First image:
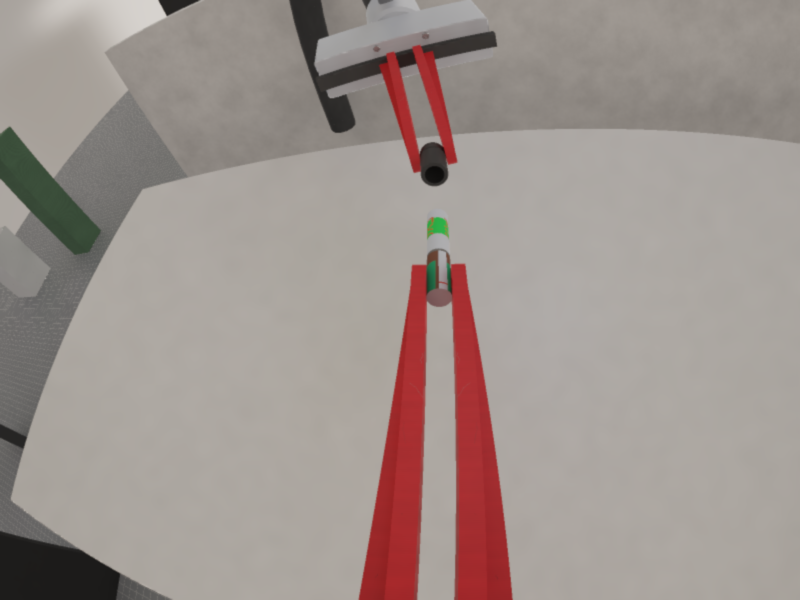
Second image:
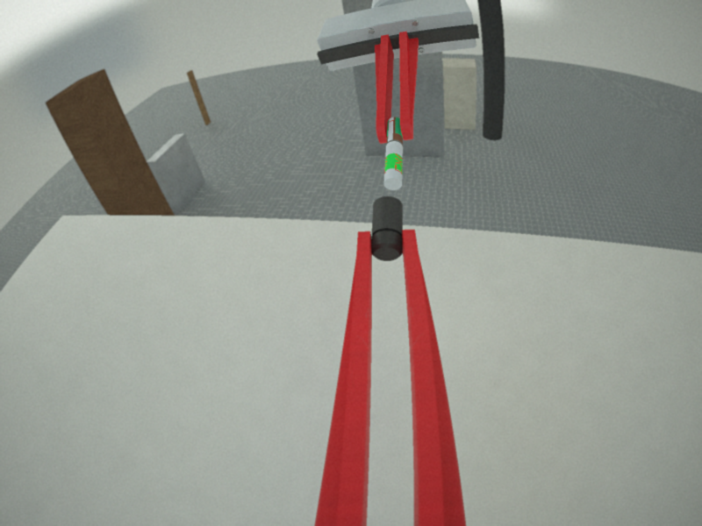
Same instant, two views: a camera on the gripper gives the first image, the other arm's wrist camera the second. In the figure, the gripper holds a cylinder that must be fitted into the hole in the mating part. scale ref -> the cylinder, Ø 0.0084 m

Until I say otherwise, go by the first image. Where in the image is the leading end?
[437, 217]

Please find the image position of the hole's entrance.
[434, 174]

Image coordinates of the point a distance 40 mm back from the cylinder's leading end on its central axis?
[439, 283]

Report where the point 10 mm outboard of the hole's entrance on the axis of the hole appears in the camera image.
[435, 185]

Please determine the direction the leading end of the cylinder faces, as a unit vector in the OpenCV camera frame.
[0.07, -0.70, 0.71]

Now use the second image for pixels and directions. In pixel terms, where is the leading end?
[392, 184]

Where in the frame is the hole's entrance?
[387, 205]

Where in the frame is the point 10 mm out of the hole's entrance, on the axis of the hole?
[388, 187]

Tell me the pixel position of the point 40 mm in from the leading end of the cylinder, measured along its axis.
[394, 130]

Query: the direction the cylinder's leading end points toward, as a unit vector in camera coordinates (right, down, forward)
[-0.12, 0.86, -0.50]

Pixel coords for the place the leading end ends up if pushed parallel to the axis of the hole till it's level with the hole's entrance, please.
[392, 218]

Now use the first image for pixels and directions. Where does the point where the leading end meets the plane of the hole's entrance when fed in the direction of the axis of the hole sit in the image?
[435, 193]

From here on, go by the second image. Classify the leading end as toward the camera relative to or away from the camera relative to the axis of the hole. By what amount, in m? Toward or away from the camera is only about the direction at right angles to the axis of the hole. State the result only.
away, 0.0090 m

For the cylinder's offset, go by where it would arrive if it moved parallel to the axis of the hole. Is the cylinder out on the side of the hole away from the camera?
Yes

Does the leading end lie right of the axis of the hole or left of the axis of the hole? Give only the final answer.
right

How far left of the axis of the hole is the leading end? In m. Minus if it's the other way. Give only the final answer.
-0.0021

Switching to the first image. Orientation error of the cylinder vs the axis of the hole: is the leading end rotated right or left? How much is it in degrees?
right, 2 degrees

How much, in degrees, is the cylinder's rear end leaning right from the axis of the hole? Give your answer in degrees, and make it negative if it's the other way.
-2
